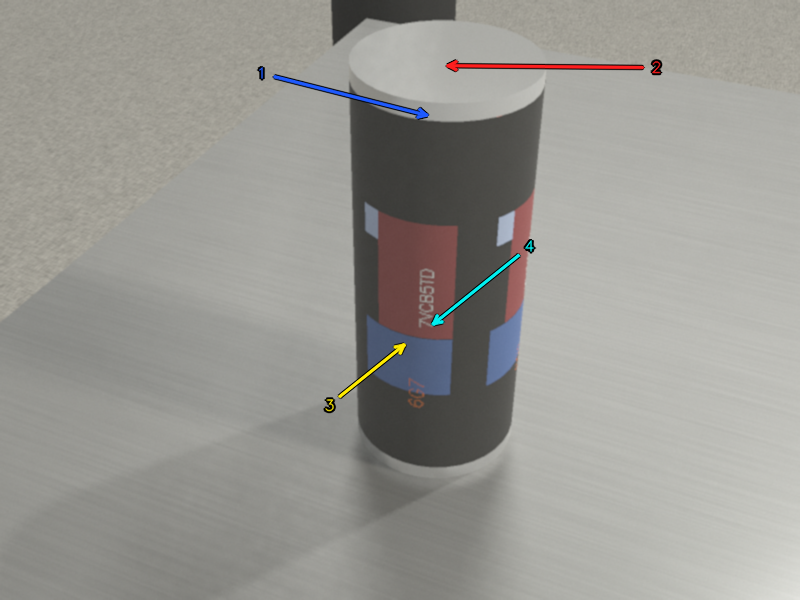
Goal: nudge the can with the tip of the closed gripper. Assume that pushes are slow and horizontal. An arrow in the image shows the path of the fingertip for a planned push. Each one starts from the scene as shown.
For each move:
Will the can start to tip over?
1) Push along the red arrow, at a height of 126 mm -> Yes
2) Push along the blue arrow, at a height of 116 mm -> Yes
